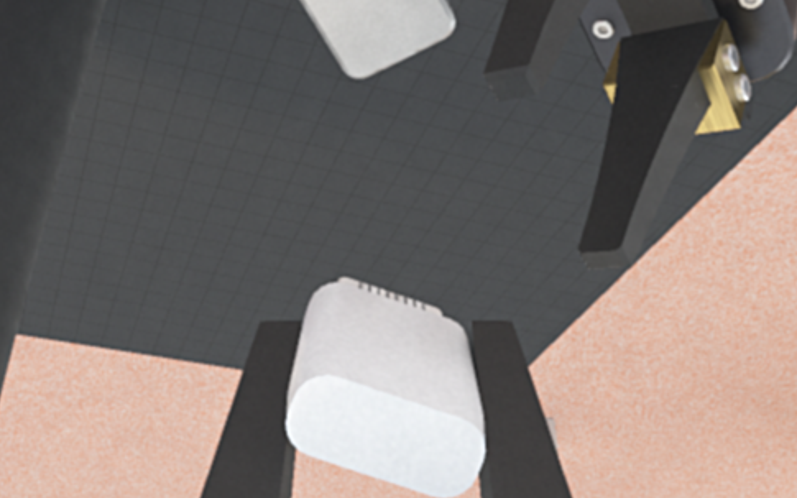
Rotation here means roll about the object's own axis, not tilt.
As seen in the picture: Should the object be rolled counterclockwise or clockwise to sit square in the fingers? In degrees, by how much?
counterclockwise, 20 degrees
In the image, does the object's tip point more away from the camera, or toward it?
away
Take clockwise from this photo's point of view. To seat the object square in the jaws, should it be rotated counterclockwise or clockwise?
counterclockwise
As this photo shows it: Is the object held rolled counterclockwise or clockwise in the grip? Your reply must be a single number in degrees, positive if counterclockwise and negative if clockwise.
-20
